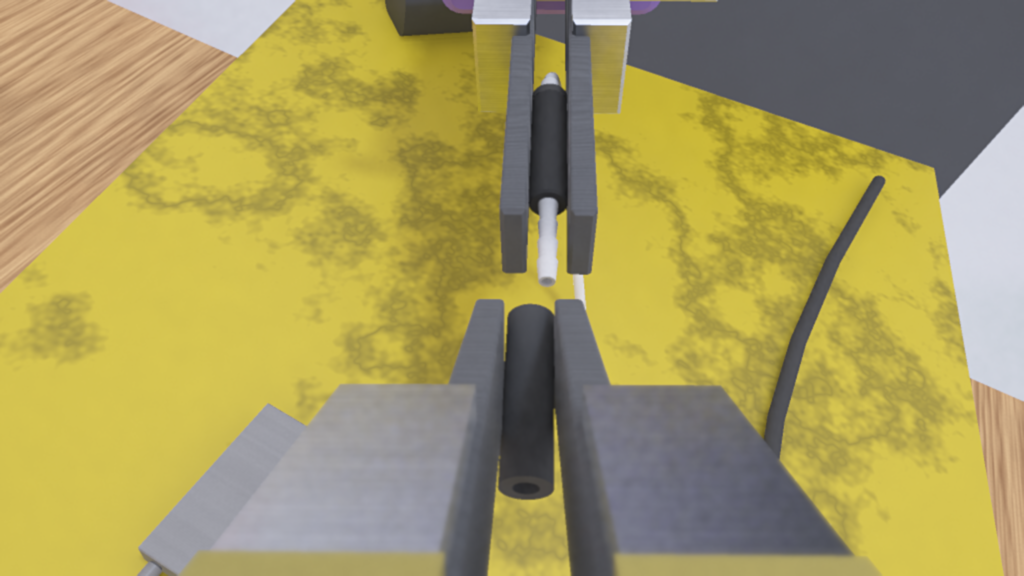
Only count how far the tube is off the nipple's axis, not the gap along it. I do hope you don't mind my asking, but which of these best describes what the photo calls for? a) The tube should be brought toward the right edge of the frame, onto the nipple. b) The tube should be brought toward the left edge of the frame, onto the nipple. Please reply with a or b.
a
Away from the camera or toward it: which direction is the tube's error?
Away from the camera.
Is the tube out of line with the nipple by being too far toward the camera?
No
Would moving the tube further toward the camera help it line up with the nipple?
Yes
